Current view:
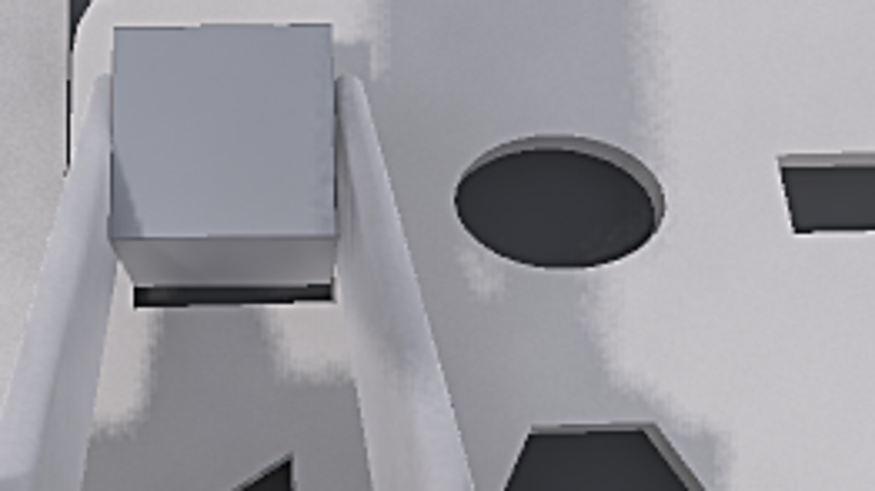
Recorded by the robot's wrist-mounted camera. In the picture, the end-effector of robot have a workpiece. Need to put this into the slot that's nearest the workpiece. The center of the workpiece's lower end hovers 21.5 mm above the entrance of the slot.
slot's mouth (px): (231, 210)
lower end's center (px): (231, 191)
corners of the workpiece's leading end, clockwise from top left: (138, 103), (325, 99), (329, 284), (135, 287)
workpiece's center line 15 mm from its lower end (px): (227, 161)
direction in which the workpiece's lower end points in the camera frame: [0.04, 0.28, 0.96]
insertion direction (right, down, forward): [0.00, 0.40, 0.92]
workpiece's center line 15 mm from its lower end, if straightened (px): (232, 148)
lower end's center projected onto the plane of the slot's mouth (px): (231, 244)

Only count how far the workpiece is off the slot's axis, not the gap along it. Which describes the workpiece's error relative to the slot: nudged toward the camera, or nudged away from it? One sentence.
It's nudged toward the camera.

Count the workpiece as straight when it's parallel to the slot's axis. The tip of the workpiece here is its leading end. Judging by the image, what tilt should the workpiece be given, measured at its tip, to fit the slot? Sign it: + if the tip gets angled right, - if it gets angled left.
-2°

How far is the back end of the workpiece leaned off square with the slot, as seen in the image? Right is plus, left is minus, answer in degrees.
-2°

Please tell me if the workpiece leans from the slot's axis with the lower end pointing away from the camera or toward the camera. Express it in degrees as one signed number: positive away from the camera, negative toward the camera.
+7

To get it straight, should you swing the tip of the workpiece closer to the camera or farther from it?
closer

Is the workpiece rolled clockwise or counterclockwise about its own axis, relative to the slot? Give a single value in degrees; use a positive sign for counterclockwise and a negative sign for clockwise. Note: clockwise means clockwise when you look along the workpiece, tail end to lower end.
-2
